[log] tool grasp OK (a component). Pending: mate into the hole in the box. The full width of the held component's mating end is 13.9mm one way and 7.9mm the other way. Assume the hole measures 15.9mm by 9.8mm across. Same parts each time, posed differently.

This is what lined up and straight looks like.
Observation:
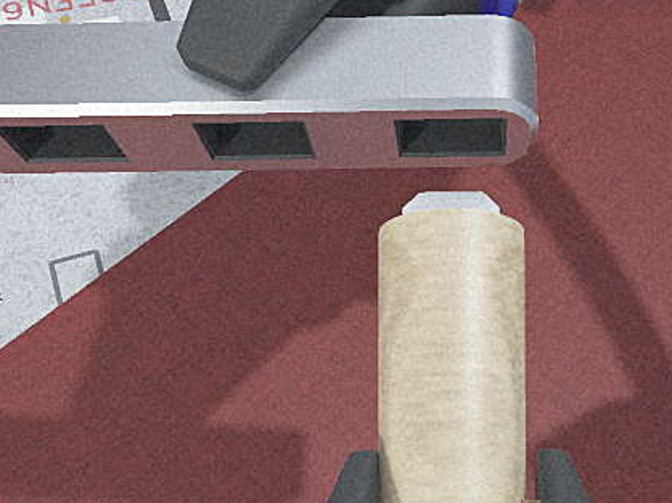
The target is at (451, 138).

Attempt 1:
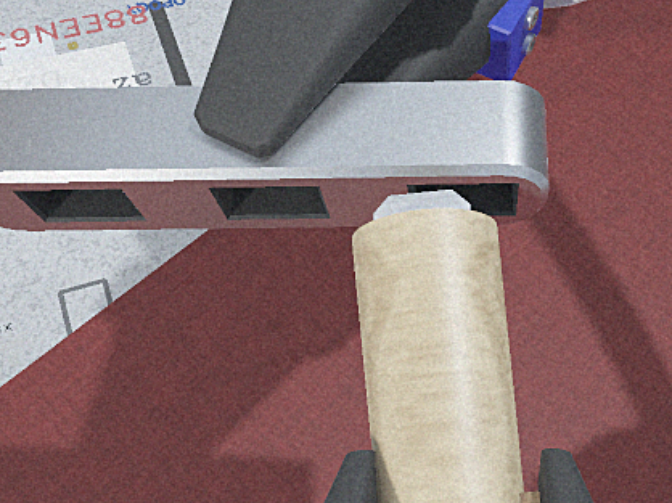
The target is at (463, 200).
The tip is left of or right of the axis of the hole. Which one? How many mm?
left, 6.5 mm

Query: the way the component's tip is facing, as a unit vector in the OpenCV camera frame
[-0.10, -0.93, 0.36]

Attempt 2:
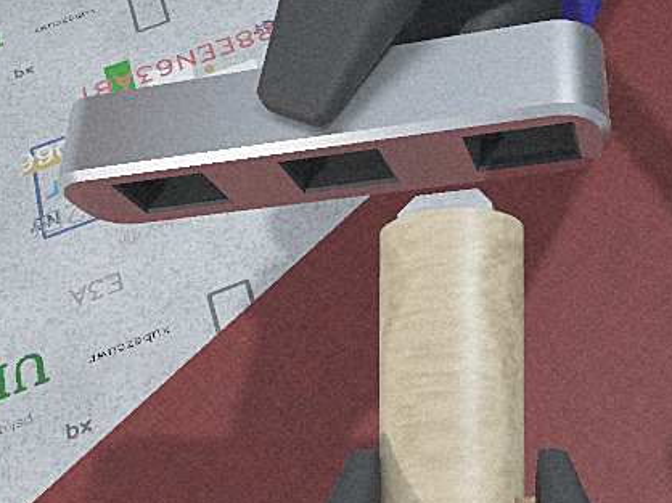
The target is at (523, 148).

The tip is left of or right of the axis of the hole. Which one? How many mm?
left, 11.2 mm

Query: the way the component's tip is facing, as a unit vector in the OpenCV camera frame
[0.00, -0.93, 0.37]
